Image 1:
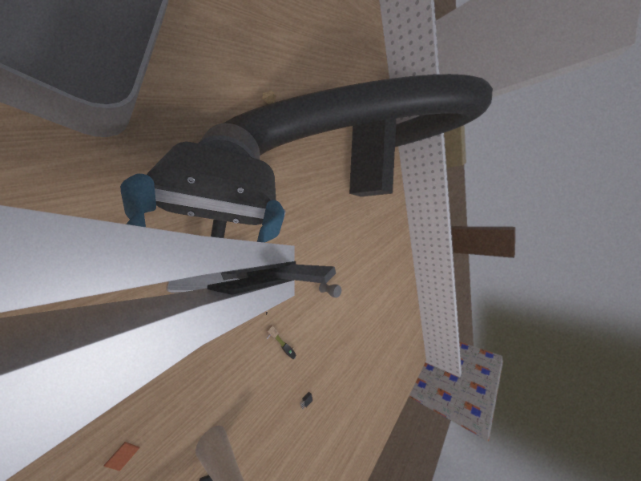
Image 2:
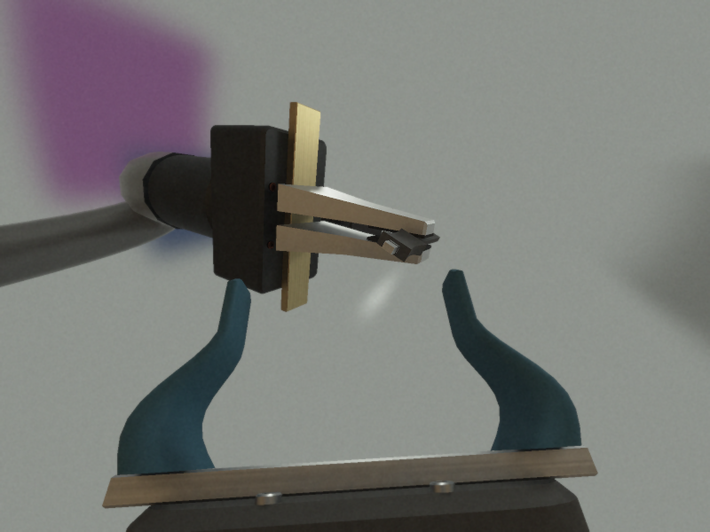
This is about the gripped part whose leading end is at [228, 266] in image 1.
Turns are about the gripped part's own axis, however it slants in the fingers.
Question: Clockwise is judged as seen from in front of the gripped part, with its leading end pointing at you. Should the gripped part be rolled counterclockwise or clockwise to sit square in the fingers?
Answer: Counterclockwise
